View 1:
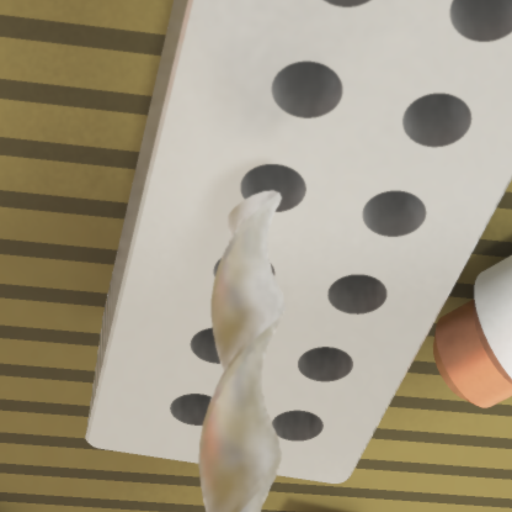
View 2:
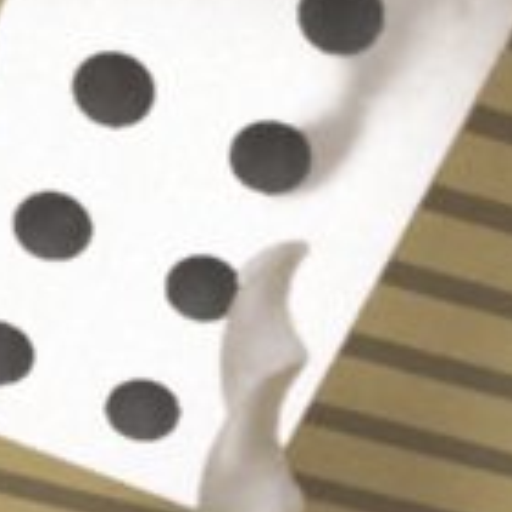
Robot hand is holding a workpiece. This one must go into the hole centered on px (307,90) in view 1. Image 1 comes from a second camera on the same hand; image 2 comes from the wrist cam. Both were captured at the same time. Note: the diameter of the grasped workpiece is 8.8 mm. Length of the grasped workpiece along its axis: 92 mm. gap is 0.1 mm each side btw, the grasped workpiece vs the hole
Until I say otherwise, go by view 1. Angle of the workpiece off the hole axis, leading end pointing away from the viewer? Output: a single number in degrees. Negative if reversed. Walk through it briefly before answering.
If it were straight, the workpiece would be seen about 44° from end-on
It's seen about 42° from end-on
Its back end leans 44 - 42 = 2° toward the viewer, so its leading end points away from the viewer
So: +2

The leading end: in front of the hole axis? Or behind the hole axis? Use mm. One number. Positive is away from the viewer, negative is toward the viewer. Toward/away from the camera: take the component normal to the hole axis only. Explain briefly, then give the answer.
View 1: leading end at (253, 209), hole at (307, 90)
View 2: leading end at (274, 260), hole at (203, 288)
Let g be the gap along the axis, d the offset away from view 1's camera, and s the offset to the right in view 1
s ≈ -6.4 mm
In view 1 it looks 15.0 mm out along the axis: 0.62 g + 0.78 d + 0.03 s = 15.0
In view 2 it looks -4.1 mm out along the axis: 0.48 g - 0.88 d - 0.01 s = -4.1
Solving: g = 11.0 mm, d = 10.7 mm
So: +10.7
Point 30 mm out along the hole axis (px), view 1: (306, 262)
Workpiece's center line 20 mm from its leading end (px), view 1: (247, 324)
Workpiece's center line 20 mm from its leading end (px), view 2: (264, 367)
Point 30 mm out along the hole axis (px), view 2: (176, 438)
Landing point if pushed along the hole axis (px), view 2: (279, 215)
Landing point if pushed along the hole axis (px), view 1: (256, 152)
